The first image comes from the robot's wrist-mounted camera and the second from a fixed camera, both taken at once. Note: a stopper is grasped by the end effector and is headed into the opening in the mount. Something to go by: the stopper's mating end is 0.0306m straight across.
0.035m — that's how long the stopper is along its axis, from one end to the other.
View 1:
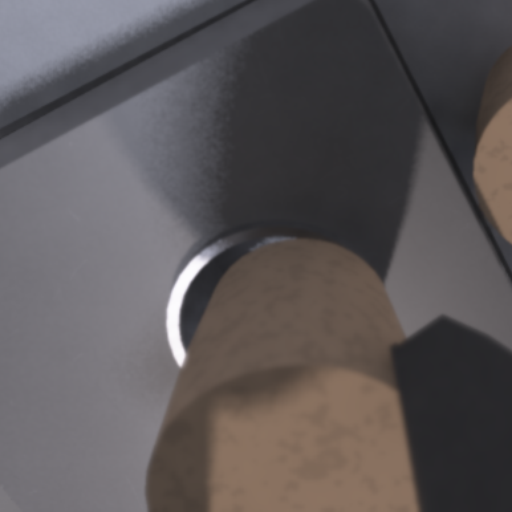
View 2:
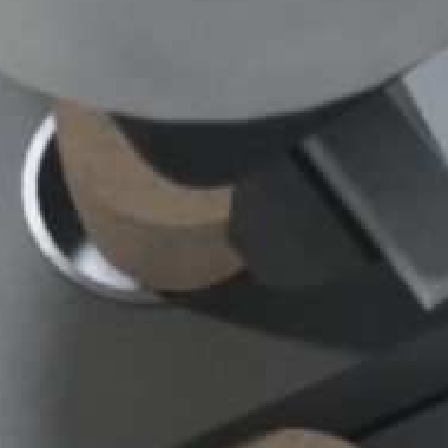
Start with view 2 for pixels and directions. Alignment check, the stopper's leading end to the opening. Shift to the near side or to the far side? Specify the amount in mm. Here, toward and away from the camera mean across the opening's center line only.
Far side, 4 mm
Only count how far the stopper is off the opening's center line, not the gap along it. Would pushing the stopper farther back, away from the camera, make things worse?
No
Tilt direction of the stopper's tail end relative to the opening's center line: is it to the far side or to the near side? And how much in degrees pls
Near side, 1 degree
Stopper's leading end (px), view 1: [300, 320]
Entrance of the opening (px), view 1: [278, 326]
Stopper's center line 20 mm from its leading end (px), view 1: [300, 405]
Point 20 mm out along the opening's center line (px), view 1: [271, 405]
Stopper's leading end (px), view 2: [176, 197]
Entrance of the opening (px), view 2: [144, 185]
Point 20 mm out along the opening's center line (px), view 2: [147, 132]
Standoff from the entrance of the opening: 6 mm
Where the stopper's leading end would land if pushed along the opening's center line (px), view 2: [175, 212]
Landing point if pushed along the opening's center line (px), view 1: [301, 301]
